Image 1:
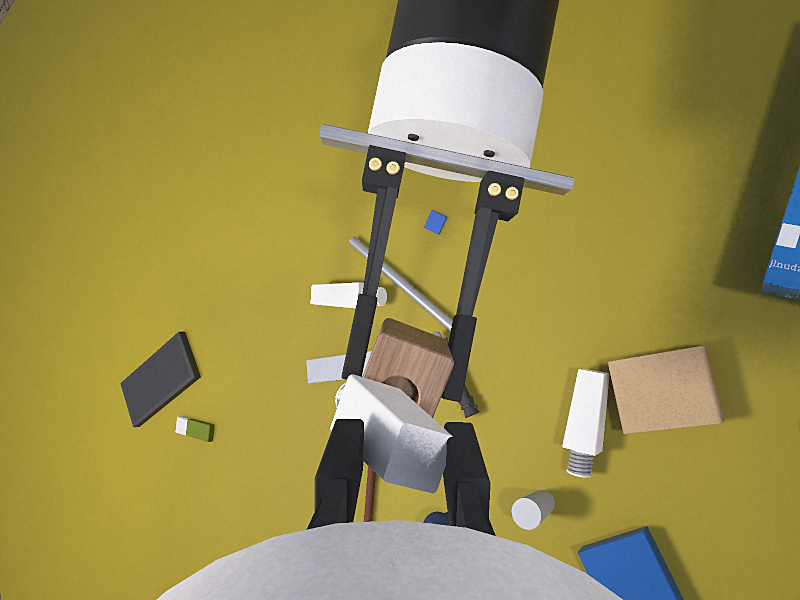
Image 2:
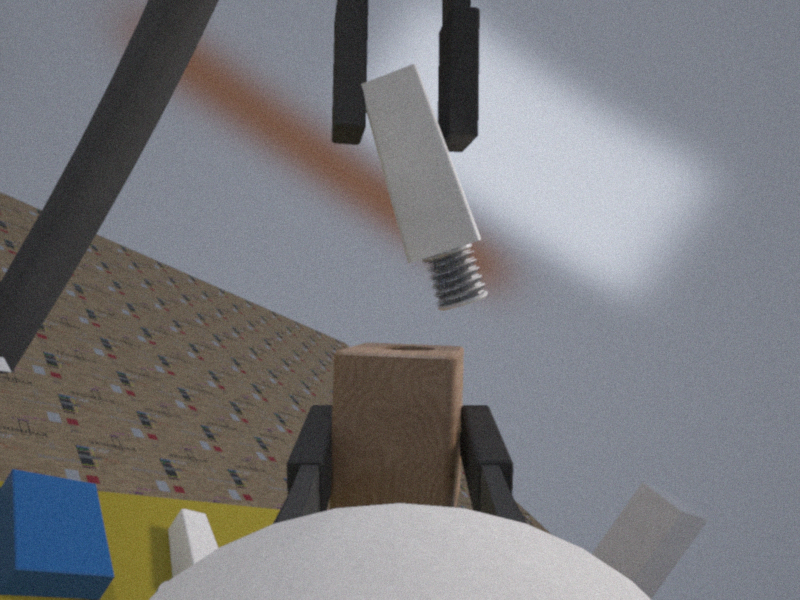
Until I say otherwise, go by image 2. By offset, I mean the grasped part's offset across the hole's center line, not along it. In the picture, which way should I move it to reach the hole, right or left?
left

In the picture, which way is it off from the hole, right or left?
right

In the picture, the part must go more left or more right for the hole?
More left

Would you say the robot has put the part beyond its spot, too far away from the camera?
Yes

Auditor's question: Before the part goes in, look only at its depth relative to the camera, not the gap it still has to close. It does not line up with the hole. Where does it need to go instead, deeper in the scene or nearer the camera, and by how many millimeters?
Nearer the camera, 1.4 mm

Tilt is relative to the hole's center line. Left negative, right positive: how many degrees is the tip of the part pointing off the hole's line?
20°

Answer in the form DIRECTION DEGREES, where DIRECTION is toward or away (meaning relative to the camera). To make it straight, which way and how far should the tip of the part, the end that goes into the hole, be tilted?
toward 7

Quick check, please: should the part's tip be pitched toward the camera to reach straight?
Yes
